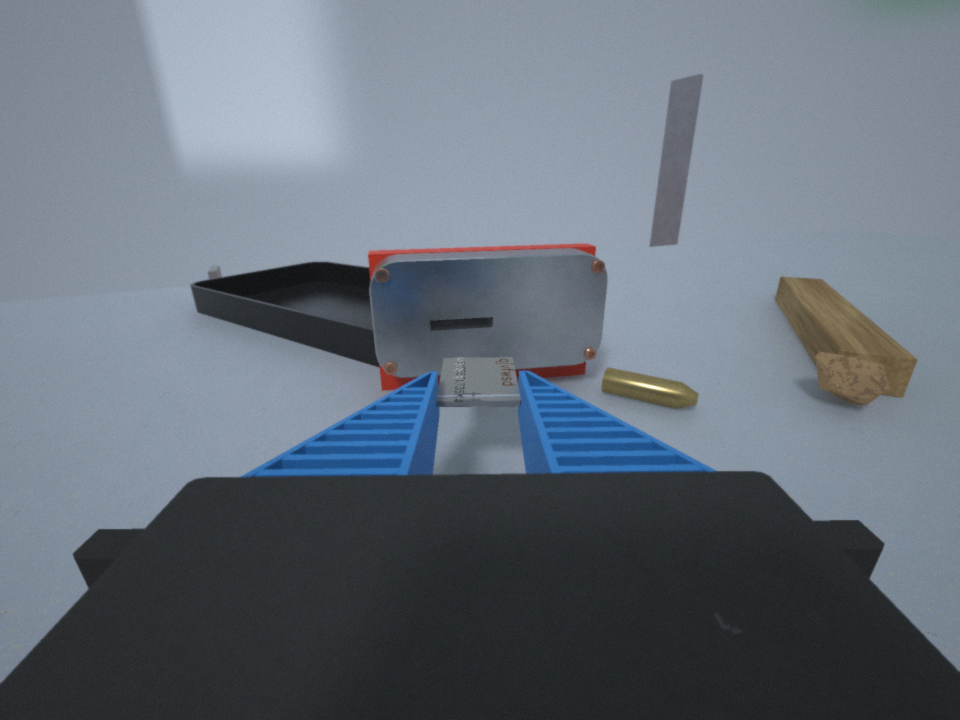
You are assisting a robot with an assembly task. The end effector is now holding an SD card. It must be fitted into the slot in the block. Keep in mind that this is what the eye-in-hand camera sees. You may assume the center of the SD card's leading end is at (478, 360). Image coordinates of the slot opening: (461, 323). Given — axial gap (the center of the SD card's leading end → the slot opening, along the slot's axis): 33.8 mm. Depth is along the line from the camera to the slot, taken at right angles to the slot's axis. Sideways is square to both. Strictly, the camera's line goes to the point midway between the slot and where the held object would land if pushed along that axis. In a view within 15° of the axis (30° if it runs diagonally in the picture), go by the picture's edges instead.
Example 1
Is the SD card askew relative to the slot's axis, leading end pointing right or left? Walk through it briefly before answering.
Leading end at (478, 360)
30 mm back along its center line: (478, 400)
If it were straight, that would be at (495, 398)
The difference has a component of 15.8 px left
At about 3.47 px/mm, that's 15.8 / 3.47 = 4.6 mm
Its back end leans asin(4.6 / 30) = 9° that way, so its leading end points right
Final answer: right

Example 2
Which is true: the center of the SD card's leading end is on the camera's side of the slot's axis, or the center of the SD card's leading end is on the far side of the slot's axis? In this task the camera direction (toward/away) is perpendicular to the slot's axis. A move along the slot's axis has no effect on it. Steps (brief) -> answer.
Leading end at (478, 360), slot at (461, 323)
Gap along the axis ≈ 33.8 mm
Pushed straight in, it lands at (465, 330)
Its miss has a component of 6.9 px away from the camera
Scale that way ≈ 2.27 px/mm
Offset = 6.9 / 2.27 = 3.0 mm
Final answer: far side

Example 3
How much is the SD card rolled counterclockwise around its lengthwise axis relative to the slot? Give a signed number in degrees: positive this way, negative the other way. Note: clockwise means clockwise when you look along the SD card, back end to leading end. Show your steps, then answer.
Across its leading end, its midline runs from (443, 360) to (512, 359)
Matched to the slot, that would run from (443, 360) to (512, 359)
So it's rolled about 0°
Final answer: 0
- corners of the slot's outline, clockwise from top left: (430, 320), (492, 317), (492, 327), (430, 330)
